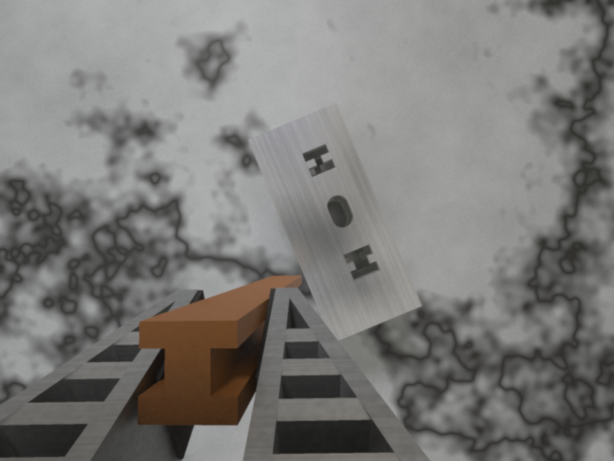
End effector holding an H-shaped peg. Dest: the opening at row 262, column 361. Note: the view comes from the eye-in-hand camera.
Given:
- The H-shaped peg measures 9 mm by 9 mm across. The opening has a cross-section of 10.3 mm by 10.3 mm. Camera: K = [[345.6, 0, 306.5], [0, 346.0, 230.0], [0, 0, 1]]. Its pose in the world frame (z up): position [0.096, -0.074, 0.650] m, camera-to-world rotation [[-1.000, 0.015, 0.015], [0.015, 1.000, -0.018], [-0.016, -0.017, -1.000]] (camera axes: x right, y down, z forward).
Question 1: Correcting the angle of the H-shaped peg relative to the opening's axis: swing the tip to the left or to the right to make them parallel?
left
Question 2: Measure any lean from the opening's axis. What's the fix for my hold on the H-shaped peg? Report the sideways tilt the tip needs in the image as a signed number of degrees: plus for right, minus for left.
-2.6°
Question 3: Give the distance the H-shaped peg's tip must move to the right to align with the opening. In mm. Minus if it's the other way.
+25.8
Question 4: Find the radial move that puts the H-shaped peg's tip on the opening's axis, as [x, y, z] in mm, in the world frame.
[-25.9, -6.6, 0.0]
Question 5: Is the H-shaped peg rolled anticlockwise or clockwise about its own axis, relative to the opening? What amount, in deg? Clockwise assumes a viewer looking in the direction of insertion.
21.4° clockwise
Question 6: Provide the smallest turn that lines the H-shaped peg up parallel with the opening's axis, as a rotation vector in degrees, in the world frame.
[-3, -3, 0]
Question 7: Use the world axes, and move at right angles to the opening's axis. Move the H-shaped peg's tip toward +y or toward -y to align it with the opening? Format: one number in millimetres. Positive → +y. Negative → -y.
-6.6
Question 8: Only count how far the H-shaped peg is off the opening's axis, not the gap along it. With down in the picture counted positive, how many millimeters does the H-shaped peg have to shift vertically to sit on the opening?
-6.9 mm
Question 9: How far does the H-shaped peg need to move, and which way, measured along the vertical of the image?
6.9 mm toward the top
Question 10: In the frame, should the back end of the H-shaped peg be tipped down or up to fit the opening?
down
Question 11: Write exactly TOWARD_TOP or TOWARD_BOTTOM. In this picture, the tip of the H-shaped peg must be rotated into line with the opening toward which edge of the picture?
TOWARD_TOP
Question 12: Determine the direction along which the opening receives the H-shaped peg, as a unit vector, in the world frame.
[0.00, 0.00, -1.00]
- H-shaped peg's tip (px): [287, 290]
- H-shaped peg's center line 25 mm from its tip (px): [274, 300]
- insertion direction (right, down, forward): [0.02, 0.02, 1.00]
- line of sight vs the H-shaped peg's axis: 8.7°
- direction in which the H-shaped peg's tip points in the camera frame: [0.06, 0.08, 1.00]
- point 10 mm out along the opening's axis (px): [365, 264]
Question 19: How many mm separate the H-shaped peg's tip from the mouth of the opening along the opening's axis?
Can't tell exactly from nearly end-on: roughly 13 to 27 mm. A side view would help.
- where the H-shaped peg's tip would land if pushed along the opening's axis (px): [291, 281]
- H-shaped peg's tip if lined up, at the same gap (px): [371, 267]
